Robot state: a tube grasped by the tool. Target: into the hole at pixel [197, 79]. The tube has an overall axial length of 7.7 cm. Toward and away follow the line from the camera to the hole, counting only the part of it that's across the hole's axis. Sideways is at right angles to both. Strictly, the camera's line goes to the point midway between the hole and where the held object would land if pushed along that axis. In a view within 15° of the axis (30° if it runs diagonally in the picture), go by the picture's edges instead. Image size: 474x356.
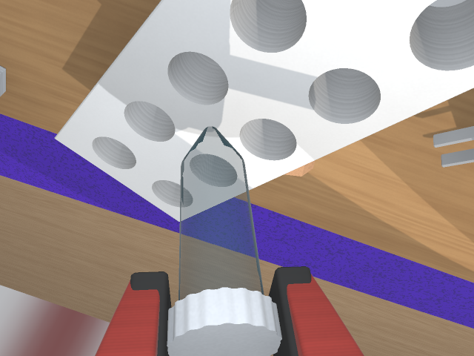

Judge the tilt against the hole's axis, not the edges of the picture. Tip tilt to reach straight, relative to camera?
14.2° toward the camera.
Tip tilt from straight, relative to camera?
14.2° away from the camera.
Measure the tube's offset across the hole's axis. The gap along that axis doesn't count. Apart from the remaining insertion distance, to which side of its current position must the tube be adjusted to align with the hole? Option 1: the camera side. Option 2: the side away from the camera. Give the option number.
1
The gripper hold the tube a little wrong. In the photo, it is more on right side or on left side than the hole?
Right side
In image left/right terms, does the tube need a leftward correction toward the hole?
Yes
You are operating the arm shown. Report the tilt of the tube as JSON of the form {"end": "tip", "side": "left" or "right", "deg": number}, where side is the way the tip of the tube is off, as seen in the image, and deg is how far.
{"end": "tip", "side": "left", "deg": 16.3}
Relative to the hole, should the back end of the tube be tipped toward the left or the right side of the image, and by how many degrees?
Toward the left side, 16.3 degrees
